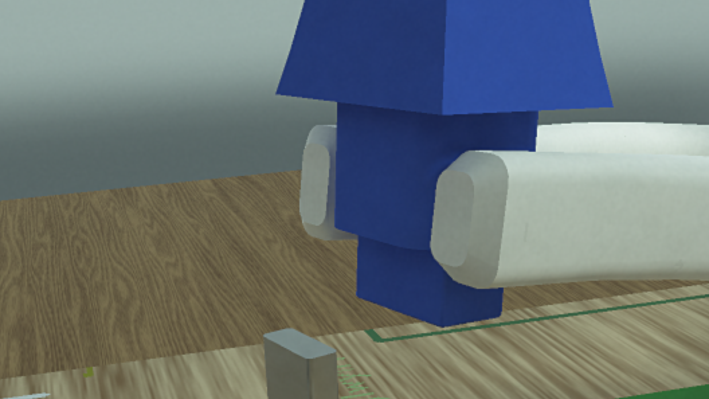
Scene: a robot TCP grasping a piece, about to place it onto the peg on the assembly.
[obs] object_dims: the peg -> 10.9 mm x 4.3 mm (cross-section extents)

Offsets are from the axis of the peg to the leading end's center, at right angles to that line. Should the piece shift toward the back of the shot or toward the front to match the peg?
Toward the back
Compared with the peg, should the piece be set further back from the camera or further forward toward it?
Further back
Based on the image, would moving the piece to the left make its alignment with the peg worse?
No
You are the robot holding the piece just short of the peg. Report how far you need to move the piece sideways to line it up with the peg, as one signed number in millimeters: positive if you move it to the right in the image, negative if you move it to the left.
-14.9 mm
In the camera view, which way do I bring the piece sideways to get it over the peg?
To the left
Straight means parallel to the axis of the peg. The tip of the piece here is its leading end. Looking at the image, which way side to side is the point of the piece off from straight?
Left
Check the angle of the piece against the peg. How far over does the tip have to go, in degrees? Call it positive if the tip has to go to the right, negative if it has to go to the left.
+4°
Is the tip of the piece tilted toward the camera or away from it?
toward
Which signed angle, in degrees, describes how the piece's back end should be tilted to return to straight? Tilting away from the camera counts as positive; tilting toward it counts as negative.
-3°
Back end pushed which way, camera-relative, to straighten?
Toward the camera.
